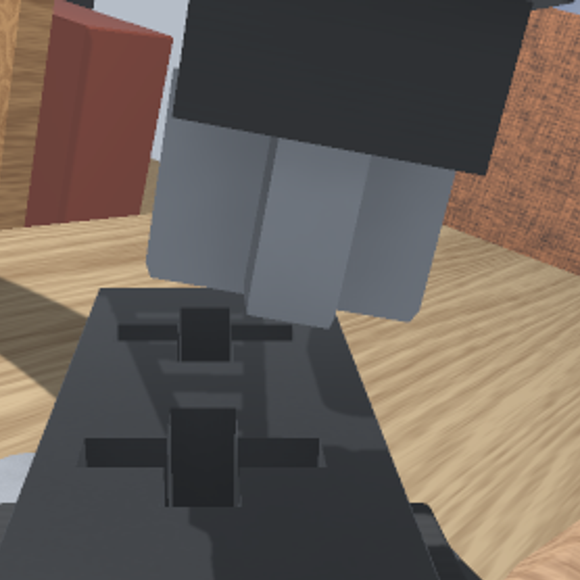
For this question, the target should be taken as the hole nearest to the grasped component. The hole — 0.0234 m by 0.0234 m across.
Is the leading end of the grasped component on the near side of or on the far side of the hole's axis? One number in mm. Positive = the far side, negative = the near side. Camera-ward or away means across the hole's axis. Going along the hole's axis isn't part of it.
-2.8

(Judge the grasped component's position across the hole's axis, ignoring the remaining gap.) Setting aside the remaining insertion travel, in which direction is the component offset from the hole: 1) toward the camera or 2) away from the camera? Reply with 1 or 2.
1

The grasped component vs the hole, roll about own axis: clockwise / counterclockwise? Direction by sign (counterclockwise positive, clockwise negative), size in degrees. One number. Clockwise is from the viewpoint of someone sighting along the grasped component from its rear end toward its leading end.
0

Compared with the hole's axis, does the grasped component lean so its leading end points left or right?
left

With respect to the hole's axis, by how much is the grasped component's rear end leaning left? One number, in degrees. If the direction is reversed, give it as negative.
-10

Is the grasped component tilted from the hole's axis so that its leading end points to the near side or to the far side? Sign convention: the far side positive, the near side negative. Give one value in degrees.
-4

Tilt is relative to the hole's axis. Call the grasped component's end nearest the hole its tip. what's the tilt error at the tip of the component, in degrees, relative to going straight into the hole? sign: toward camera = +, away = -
+4°
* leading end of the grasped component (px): (278, 292)
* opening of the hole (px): (201, 452)
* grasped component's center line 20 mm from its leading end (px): (329, 36)
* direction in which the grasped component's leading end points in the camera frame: [-0.17, 0.90, 0.41]
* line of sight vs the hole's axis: 66 degrees
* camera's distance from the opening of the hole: 9.5 cm
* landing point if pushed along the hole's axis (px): (273, 464)
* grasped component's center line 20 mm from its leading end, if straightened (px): (286, 32)
